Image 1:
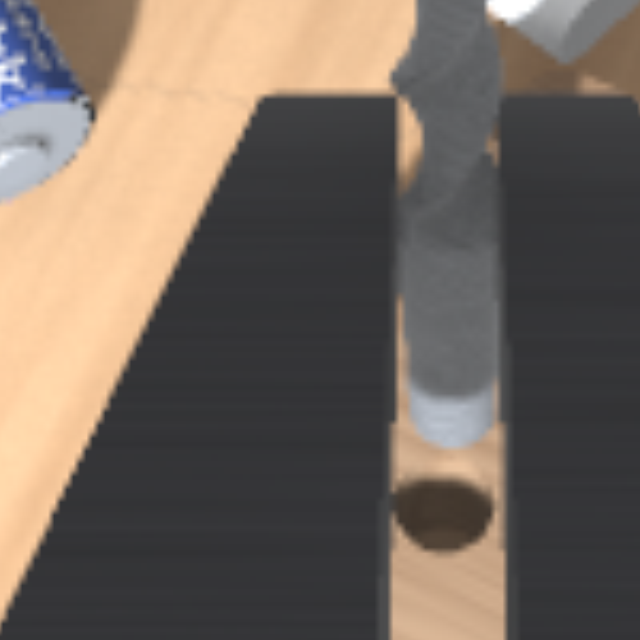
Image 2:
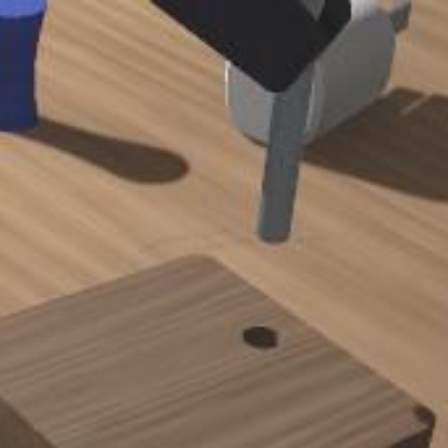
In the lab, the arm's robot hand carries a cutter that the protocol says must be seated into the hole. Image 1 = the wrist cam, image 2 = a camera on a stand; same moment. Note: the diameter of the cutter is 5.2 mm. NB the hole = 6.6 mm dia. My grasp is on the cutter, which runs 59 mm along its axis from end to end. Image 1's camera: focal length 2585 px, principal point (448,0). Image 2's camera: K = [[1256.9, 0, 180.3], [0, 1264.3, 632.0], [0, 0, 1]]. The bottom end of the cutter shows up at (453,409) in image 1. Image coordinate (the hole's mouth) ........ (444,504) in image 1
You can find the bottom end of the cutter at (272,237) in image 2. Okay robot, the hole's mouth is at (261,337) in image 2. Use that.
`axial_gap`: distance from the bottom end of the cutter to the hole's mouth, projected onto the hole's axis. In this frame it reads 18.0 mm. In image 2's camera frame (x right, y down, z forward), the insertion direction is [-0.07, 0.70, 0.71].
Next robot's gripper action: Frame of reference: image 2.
It's lined up and straight, so push it straight in.
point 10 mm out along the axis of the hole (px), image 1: (443,451)
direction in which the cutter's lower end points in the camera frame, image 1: [0.01, 0.50, 0.86]
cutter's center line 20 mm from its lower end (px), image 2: (290,107)
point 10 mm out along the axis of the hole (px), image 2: (269,283)
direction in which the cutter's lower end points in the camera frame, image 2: [-0.08, 0.70, 0.71]
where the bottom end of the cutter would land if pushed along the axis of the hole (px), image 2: (258,338)
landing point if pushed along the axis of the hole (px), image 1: (453,508)
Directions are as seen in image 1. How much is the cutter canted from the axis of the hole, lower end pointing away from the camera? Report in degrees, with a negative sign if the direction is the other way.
0
